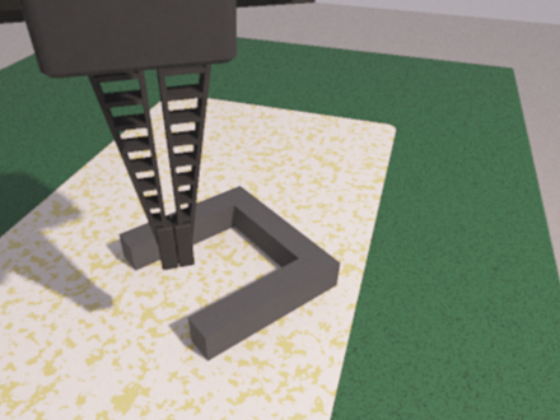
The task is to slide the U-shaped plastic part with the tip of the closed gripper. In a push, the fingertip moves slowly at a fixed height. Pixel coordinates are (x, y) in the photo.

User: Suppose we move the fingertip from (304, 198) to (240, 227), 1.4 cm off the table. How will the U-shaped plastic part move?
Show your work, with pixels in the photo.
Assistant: In the photo, it goes mostly left.
The center of mass is at (239, 253).
The push's line passes above the center of mass.
Pushing left, above the center of mass, turns it counterclockwise.
Answer: It slides, and turns counterclockwise by about 15° (seen from above).
